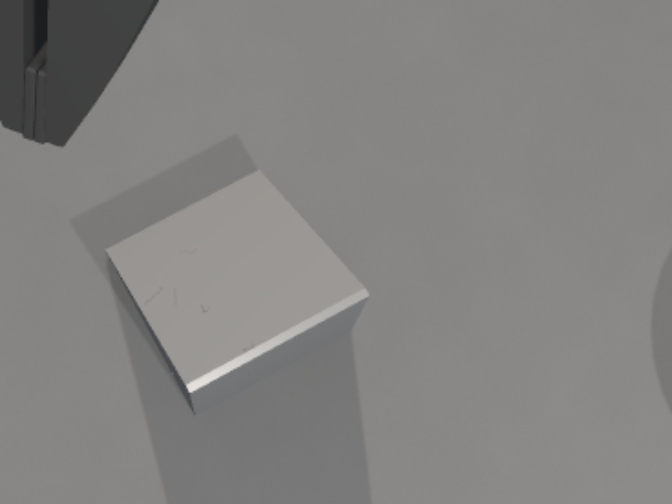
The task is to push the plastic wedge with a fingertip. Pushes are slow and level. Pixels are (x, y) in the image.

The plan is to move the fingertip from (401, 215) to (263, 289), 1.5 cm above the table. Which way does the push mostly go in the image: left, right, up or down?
left

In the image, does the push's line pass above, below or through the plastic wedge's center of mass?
Through it

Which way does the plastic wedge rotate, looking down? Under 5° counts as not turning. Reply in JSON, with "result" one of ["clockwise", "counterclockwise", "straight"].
{"result": "straight"}
